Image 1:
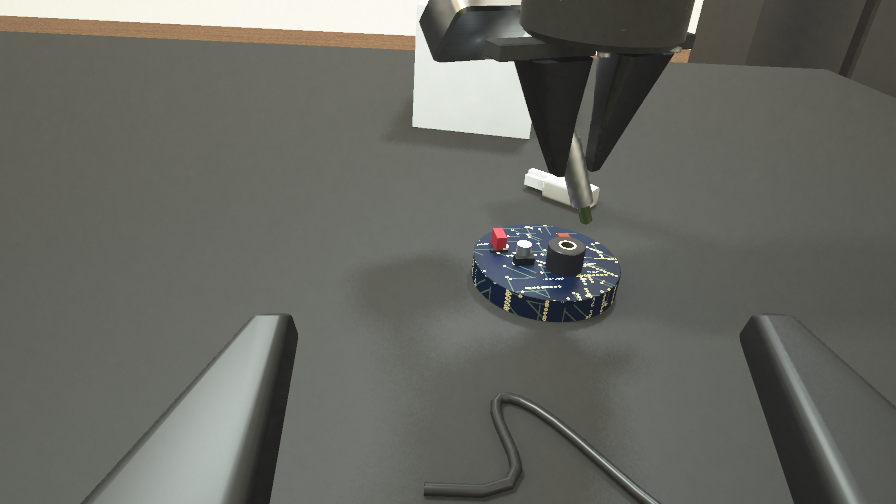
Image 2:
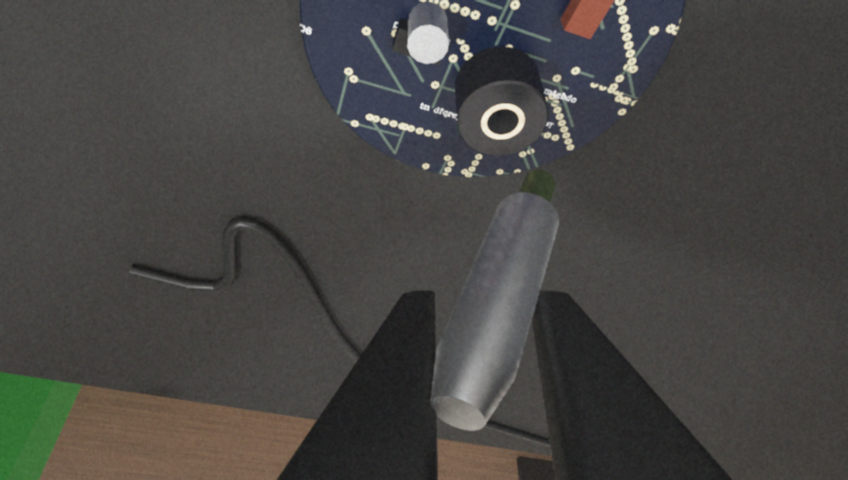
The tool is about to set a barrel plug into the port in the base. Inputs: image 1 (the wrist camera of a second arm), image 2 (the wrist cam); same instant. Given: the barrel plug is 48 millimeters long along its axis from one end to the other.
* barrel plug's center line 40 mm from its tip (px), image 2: x=476, y=360
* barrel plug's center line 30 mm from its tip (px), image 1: x=573, y=164
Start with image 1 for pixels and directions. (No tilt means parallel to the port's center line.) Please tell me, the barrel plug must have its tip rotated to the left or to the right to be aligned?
To the left.
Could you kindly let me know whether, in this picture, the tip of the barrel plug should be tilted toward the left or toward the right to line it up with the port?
The tip should be tilted toward the left.
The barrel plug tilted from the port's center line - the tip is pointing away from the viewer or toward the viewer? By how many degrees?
away, 10°
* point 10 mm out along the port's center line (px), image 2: x=508, y=156
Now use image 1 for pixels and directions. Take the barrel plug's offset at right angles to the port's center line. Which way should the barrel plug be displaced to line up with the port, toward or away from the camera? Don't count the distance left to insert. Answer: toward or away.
toward
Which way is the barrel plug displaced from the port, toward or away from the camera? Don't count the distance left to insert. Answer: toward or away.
away
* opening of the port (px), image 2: x=502, y=121
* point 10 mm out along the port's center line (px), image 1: x=571, y=226
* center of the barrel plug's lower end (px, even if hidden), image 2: x=540, y=180
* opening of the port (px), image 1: x=567, y=245
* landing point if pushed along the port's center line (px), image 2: x=531, y=135
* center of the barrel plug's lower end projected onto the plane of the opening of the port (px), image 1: x=581, y=245
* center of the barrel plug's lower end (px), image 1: x=586, y=221
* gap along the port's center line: 12.6 mm
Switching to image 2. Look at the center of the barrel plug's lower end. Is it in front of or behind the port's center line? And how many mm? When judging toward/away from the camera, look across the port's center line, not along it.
behind, 4.7 mm
